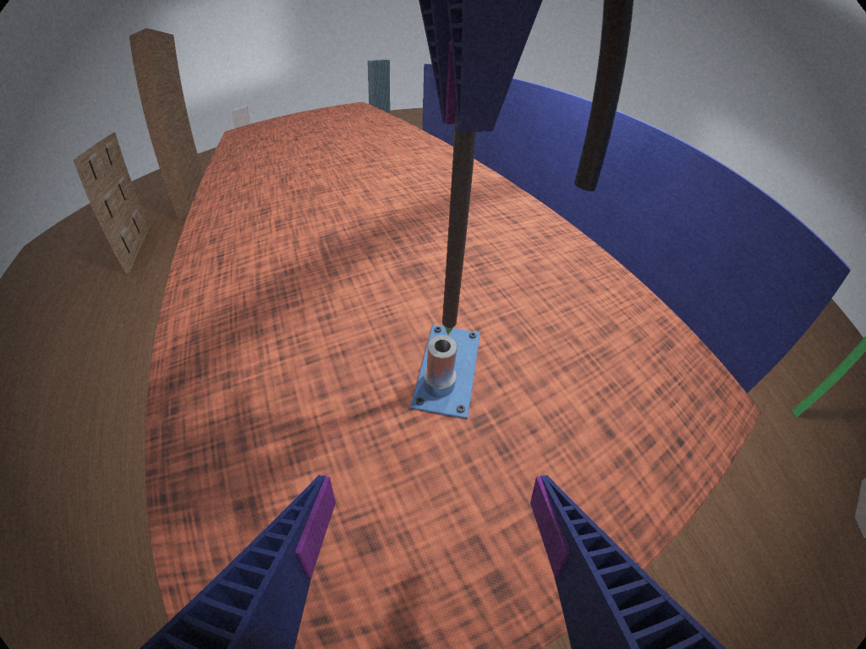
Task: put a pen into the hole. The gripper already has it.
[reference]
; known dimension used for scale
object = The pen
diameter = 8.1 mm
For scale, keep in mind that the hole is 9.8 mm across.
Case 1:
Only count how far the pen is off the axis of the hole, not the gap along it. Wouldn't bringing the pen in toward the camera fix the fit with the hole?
Yes

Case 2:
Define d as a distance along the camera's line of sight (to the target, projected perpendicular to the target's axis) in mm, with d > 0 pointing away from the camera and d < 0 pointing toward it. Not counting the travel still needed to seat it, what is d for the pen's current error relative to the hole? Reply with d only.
1.4

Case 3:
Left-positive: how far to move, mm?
2.6 mm

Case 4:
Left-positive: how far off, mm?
-2.6 mm
